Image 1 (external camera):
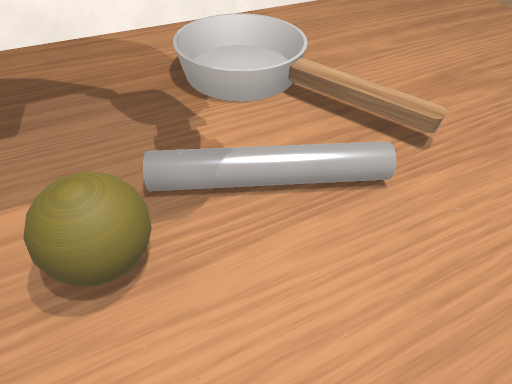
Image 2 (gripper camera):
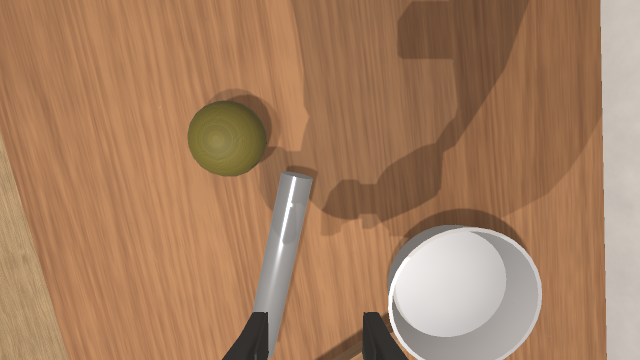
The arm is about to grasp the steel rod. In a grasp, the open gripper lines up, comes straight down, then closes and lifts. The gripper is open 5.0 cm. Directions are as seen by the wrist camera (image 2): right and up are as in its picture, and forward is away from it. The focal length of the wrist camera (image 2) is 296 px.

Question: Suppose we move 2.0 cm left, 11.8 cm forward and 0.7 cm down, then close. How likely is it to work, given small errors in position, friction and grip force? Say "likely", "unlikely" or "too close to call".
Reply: unlikely

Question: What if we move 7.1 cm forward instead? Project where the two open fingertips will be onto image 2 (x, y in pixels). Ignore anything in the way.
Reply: (284, 285) and (349, 285)

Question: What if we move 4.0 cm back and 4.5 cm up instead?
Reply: (251, 269) and (377, 270)

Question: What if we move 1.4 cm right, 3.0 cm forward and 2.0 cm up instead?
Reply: (298, 276) and (377, 276)

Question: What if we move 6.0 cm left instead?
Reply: (155, 332) and (250, 332)

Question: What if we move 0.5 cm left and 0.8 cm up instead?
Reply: (258, 318) and (352, 318)

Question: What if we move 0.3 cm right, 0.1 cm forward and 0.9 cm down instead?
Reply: (273, 347) and (367, 347)

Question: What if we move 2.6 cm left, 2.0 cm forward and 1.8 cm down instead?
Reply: (231, 345) and (315, 345)
